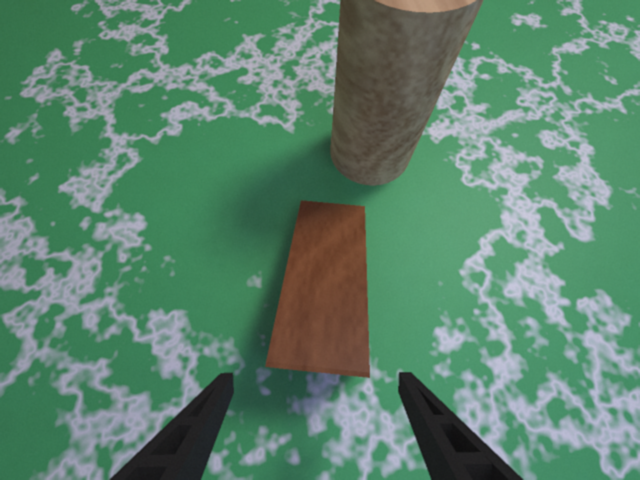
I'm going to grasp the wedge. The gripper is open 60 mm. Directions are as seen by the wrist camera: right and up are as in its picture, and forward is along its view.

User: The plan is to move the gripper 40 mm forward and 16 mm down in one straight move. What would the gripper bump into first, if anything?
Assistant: Nothing

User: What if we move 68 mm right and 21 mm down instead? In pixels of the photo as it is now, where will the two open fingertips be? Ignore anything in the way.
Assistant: (421, 440) and (584, 438)

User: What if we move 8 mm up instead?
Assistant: (233, 362) and (398, 361)

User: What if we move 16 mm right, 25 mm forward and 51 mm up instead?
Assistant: (284, 240) and (419, 240)
